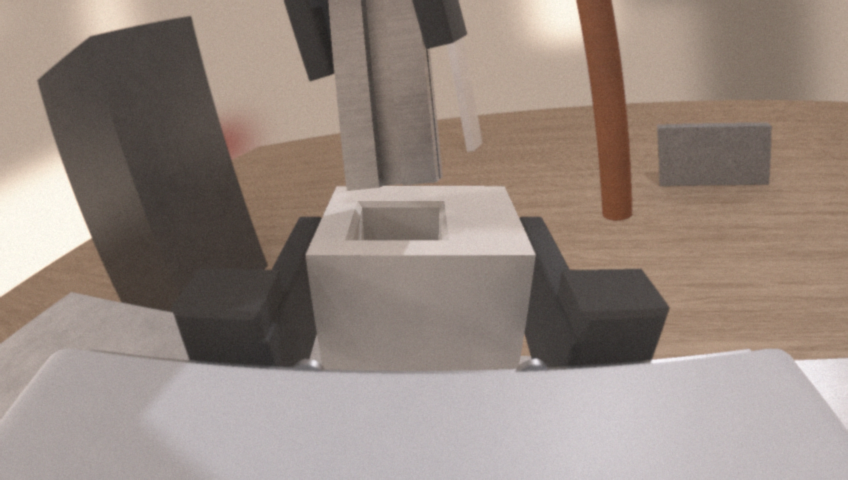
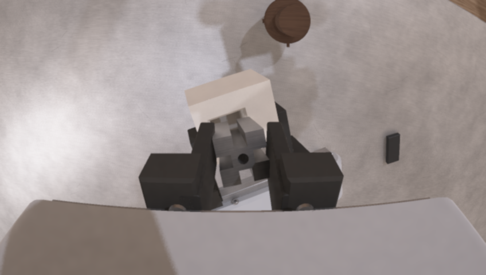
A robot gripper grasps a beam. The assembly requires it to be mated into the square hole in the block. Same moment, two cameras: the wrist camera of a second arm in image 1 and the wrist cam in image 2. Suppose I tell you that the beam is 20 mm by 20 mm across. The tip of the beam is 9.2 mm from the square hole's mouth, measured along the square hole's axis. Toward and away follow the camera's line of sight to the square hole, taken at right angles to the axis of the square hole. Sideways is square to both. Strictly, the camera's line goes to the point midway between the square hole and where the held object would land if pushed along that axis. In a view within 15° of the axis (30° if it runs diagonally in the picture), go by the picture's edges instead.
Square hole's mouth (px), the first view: [398, 218]
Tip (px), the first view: [398, 183]
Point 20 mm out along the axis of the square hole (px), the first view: [397, 139]
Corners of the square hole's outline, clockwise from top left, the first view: [361, 202], [439, 202], [442, 237], [351, 237]
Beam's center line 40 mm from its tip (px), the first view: [381, 20]
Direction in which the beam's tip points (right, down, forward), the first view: [0.10, 0.98, 0.18]
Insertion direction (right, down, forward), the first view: [0.00, 0.89, 0.45]
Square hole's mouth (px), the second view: [231, 131]
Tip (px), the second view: [235, 137]
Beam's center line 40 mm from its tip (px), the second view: [241, 153]
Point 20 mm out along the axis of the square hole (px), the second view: [240, 145]
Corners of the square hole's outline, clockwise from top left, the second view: [210, 121], [243, 110], [251, 140], [220, 151]
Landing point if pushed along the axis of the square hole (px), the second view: [231, 131]
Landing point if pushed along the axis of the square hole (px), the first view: [398, 218]
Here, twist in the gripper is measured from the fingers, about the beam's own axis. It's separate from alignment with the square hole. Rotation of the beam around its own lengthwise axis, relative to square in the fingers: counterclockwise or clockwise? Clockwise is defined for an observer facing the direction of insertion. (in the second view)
Counterclockwise
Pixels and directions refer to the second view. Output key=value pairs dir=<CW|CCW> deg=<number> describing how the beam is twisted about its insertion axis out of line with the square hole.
dir=CW deg=6
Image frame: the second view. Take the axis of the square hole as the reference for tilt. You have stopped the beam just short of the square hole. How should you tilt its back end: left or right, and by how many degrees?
Right, 2°
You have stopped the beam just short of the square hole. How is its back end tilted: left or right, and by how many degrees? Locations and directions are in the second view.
Left, 2°
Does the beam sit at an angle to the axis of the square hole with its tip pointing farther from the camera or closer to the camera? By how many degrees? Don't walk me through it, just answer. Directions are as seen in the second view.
Farther, 17 degrees
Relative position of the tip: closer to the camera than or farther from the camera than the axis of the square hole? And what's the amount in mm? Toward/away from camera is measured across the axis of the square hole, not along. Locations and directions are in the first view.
0.0 mm
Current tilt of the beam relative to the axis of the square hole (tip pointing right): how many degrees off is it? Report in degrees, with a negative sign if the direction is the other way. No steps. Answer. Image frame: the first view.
5
